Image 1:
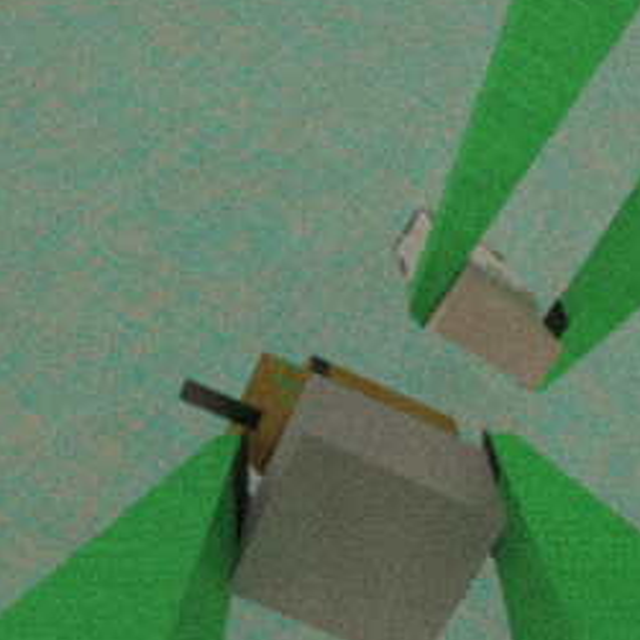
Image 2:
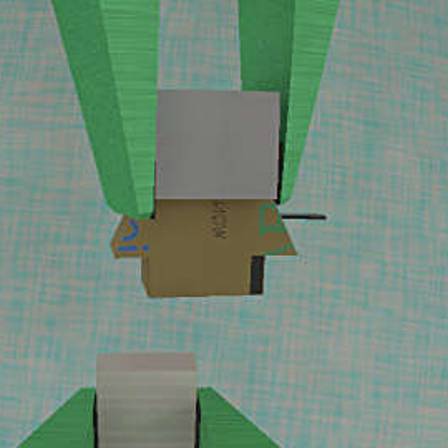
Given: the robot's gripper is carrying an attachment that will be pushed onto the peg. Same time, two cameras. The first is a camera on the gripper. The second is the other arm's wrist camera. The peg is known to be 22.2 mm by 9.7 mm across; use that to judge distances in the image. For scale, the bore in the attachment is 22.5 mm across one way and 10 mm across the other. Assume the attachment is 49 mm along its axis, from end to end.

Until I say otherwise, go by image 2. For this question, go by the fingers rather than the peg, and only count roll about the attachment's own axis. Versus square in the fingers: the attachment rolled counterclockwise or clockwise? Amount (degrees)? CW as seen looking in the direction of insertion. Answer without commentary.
clockwise, 26 degrees

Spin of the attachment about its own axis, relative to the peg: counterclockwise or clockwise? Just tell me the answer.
counterclockwise

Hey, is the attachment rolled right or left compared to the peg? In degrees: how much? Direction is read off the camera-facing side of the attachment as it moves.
right, 6 degrees

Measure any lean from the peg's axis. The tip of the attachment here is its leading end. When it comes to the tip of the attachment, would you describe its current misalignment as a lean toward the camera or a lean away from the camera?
Toward

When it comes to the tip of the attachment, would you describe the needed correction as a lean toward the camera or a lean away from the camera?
Away

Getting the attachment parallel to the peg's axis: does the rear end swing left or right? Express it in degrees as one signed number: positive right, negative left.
0

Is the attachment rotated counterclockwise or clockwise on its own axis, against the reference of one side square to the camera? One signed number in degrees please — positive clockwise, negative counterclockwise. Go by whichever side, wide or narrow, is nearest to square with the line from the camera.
-11

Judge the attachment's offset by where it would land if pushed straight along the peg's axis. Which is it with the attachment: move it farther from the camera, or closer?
Move it closer to the camera, 25 mm.

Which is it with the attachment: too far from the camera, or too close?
Too far from the camera, 25 mm.
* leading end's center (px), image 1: (365, 426)
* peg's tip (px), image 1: (499, 339)
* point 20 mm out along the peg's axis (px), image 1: (516, 369)
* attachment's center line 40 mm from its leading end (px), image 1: (364, 527)
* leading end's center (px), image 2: (201, 287)
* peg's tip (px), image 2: (146, 361)
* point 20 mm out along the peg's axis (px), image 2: (146, 276)
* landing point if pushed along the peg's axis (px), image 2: (200, 322)
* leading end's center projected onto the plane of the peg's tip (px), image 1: (364, 409)

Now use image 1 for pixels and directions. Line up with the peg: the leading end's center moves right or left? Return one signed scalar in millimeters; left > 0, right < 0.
-27

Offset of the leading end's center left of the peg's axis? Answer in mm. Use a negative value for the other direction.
27

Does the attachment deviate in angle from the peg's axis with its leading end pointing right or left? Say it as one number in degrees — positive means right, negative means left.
2

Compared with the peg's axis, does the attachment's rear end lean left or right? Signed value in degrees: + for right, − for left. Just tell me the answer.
-2
